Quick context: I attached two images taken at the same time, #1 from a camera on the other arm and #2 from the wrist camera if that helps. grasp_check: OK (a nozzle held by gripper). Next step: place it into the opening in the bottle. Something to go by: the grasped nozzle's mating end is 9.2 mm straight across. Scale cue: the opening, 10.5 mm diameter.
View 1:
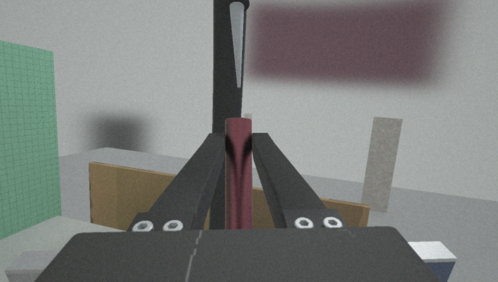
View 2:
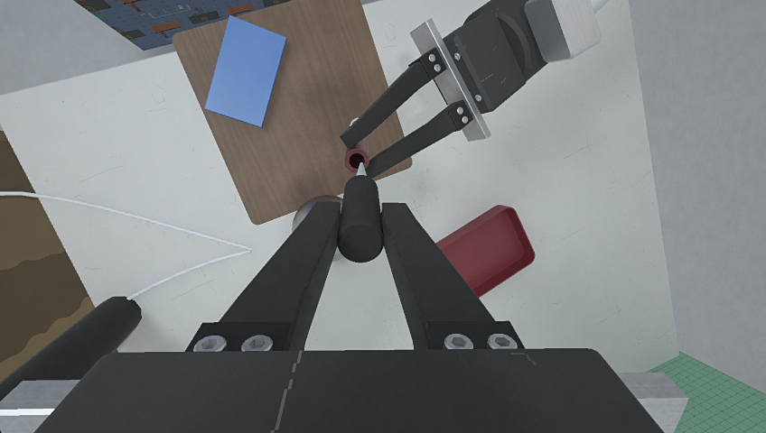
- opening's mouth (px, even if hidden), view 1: [238, 119]
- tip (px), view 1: [238, 87]
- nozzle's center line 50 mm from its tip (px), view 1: [236, 11]
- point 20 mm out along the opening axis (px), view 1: [238, 88]
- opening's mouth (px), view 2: [356, 161]
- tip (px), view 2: [361, 163]
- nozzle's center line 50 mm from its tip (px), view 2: [361, 188]
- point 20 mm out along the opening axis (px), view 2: [356, 167]
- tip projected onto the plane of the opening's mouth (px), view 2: [361, 157]
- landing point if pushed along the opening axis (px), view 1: [239, 118]
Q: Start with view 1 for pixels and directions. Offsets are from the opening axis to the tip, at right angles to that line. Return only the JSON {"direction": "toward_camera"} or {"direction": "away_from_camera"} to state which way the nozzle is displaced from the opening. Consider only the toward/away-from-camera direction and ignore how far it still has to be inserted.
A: {"direction": "toward_camera"}
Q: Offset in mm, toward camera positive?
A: 4.0 mm
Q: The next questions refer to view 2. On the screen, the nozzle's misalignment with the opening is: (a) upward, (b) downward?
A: (a) upward
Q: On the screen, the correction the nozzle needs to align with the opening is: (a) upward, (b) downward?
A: (b) downward
